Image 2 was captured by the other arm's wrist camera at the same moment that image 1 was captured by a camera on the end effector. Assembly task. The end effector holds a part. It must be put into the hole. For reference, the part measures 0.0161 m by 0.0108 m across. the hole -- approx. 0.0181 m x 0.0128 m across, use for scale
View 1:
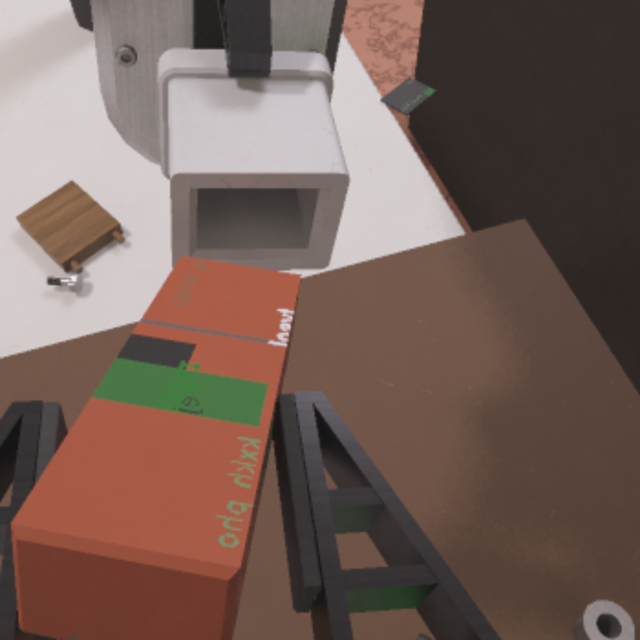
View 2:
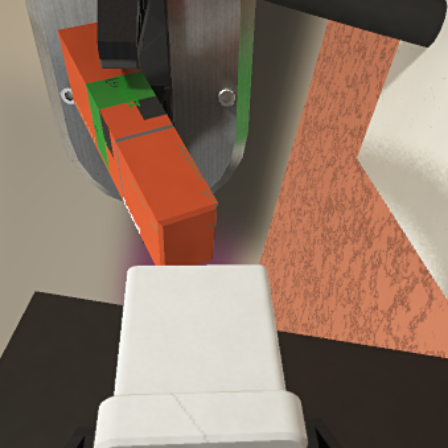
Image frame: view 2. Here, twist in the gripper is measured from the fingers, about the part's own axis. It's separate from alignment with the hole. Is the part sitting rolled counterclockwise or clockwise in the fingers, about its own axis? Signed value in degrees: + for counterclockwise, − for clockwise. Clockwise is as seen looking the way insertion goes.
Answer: -4
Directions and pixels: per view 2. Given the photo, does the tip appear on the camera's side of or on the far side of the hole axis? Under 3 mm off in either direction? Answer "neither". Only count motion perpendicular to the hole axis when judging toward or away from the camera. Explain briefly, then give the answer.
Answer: View 2: tip at (189, 244), hole at (199, 325)
View 1: tip at (237, 299), hole at (256, 225)
Let g be the gap along the axis, d the offset away from view 2's camera, and s the offset to the right in view 2
s ≈ -1.6 mm
In view 2 it looks 14.4 mm out along the axis: 0.74 g - 0.68 d - 0.01 s = 14.4
In view 1 it looks -3.8 mm across the axis (right is positive): 0.99 d - 0.17 s = -3.8
Solving: g = 15.7 mm, d = -4.1 mm
Answer: camera's side
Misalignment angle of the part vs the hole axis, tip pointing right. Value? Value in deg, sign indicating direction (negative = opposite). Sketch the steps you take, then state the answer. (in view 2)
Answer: Tip at (189, 244)
50 mm back along its center line: (91, 62)
If it were straight, that would be at (188, 113)
The difference has a component of 89.8 px left
At about 4.5 px/mm, that's 89.8 / 4.5 = 20.0 mm
Its back end leans asin(20.0 / 50) = 24° that way, so its tip points right
Answer: 24
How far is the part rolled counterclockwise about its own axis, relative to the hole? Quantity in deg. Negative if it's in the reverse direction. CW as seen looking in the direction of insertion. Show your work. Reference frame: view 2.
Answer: Across its tip, its midline runs from (164, 253) to (213, 236)
Matched to the hole, that would run from (164, 253) to (213, 237)
So it's rolled about 1° clockwise
Answer: -1
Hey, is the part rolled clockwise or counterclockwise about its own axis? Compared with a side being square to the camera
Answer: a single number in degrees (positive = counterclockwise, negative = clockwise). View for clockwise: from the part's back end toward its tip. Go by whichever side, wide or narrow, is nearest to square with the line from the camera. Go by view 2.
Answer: 17
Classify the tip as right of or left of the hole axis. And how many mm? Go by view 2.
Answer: left, 1.6 mm
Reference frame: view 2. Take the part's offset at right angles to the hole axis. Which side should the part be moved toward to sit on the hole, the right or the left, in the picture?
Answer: right
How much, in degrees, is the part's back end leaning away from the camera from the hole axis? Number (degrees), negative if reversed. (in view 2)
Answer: -16
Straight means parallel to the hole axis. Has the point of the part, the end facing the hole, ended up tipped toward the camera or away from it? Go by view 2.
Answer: Away from it
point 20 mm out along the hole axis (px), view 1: (270, 330)
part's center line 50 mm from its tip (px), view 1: (121, 602)
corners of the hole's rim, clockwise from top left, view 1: (197, 193), (321, 193), (308, 253), (196, 255)
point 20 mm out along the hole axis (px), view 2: (197, 248)
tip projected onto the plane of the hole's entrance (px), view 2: (189, 308)
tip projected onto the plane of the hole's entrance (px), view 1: (229, 218)
